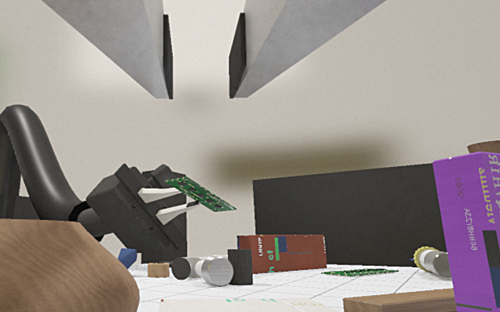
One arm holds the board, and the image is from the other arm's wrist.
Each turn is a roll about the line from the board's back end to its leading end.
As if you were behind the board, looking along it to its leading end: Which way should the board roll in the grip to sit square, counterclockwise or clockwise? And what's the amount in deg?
Counterclockwise, 24°
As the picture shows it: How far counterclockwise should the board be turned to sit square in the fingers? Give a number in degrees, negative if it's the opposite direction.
-24
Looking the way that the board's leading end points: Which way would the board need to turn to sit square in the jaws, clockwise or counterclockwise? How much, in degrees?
Counterclockwise, 24°
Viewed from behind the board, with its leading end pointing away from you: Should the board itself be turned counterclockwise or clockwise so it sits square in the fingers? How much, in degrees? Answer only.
Counterclockwise, 24°
